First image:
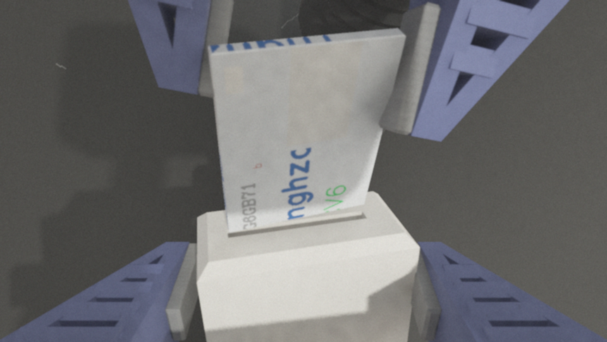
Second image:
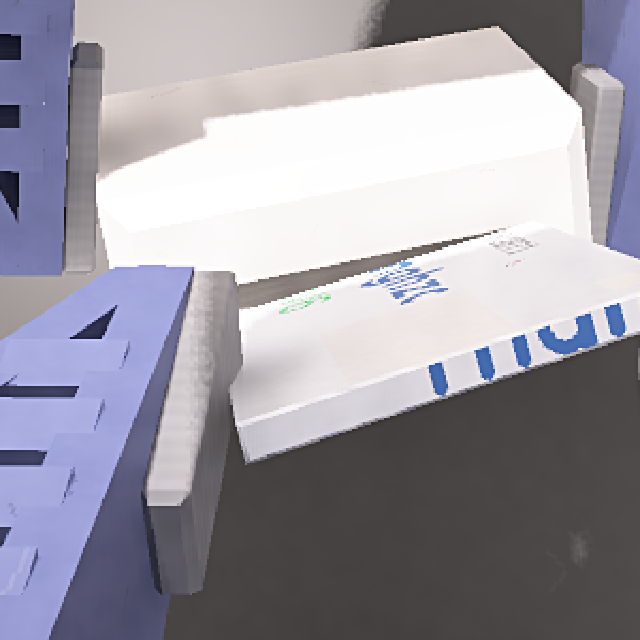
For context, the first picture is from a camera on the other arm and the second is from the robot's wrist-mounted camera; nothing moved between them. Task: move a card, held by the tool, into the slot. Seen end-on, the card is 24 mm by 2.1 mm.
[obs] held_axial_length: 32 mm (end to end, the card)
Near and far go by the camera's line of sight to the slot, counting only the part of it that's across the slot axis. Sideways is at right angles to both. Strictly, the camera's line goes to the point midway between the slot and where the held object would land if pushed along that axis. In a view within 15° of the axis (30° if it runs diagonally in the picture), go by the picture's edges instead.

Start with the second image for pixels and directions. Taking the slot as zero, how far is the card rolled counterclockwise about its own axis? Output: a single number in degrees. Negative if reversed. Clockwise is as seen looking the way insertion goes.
5

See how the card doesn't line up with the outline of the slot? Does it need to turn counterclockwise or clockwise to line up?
clockwise

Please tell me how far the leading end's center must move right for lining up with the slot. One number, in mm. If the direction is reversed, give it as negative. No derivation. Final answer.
-0.1

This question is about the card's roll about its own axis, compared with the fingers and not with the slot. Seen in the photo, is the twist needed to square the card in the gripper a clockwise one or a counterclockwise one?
It's a clockwise twist.

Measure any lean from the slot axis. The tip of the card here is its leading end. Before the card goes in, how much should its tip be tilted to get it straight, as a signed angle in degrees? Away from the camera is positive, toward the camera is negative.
-18°

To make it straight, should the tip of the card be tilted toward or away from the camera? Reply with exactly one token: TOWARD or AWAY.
TOWARD
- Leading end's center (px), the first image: [297, 213]
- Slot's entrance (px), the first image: [298, 223]
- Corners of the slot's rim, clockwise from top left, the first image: [227, 229], [362, 211], [367, 218], [227, 237]
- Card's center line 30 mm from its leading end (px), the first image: [310, 55]
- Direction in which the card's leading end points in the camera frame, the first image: [-0.06, 0.71, 0.70]
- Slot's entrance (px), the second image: [376, 270]
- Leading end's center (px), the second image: [382, 282]
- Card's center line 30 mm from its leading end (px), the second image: [465, 360]
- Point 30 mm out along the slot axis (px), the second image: [483, 509]
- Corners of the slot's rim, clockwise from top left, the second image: [208, 290], [531, 222], [534, 252], [214, 321]
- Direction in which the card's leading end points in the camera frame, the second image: [-0.20, 0.02, 0.98]
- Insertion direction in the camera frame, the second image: [-0.26, -0.30, 0.92]
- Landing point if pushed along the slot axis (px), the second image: [377, 269]
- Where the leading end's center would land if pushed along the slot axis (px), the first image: [298, 224]
